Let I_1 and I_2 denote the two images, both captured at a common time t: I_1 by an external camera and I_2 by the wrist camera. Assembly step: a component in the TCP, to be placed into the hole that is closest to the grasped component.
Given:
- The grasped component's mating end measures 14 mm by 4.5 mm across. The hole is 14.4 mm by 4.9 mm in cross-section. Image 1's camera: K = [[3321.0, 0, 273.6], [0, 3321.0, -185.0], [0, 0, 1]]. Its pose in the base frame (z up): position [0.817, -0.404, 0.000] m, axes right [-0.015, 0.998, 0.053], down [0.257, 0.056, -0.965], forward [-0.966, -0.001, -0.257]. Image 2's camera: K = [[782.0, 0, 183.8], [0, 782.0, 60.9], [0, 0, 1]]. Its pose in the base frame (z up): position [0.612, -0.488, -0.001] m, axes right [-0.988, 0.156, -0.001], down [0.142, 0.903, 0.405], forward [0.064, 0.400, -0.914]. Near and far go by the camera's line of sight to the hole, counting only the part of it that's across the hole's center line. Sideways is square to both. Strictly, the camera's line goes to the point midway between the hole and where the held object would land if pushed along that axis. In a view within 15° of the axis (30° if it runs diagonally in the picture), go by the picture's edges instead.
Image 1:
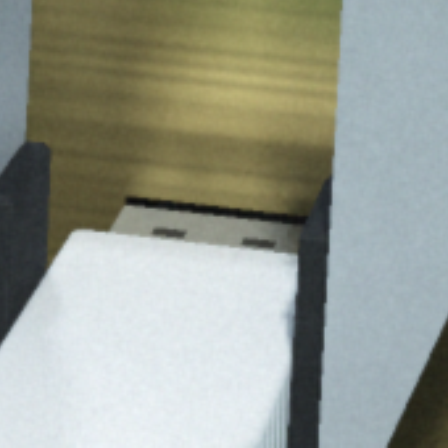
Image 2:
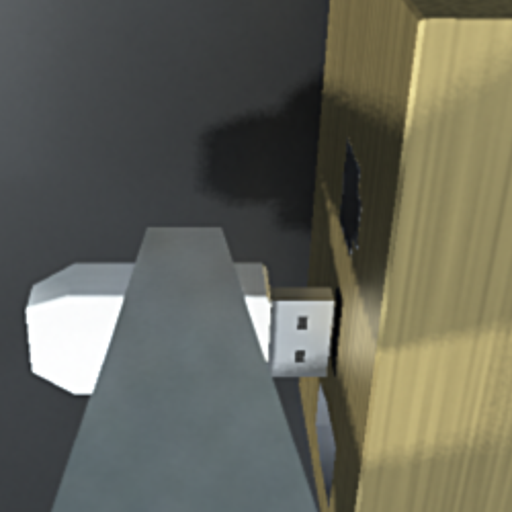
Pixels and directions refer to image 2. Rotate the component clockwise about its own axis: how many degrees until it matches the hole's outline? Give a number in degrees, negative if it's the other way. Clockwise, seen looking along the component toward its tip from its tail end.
0
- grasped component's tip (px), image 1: (224, 246)
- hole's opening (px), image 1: (226, 240)
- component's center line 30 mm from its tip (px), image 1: (131, 429)
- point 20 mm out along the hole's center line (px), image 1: (167, 356)
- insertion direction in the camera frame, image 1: [0.17, -0.24, 0.95]
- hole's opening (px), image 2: (335, 328)
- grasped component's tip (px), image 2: (328, 328)
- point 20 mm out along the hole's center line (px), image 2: (196, 328)
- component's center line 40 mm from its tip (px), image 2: (49, 328)
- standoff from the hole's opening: 1.0 mm
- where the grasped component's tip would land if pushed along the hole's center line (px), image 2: (335, 328)
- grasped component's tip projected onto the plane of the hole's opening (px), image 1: (226, 240)
